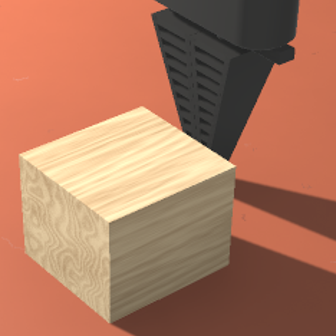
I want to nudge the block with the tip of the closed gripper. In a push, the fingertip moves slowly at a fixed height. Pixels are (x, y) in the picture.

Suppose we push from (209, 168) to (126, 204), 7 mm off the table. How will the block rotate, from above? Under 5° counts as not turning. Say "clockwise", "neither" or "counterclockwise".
counterclockwise
